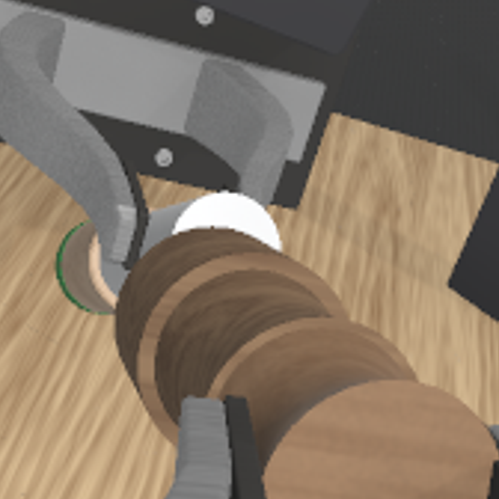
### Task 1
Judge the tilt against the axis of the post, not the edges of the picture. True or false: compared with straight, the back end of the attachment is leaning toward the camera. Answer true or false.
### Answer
true
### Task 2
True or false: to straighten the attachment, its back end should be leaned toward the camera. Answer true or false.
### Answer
false
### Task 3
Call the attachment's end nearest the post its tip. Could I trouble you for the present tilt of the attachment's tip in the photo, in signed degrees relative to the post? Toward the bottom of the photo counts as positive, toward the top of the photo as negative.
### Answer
-11°
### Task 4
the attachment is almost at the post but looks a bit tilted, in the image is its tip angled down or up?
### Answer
its tip is angled up.
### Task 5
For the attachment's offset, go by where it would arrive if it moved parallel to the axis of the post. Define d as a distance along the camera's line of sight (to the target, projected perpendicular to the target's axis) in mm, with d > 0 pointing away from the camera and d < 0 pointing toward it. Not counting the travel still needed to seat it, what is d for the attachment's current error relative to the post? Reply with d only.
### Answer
-9.4
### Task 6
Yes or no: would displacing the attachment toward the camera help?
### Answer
No
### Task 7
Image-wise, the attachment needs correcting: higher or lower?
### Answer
Higher
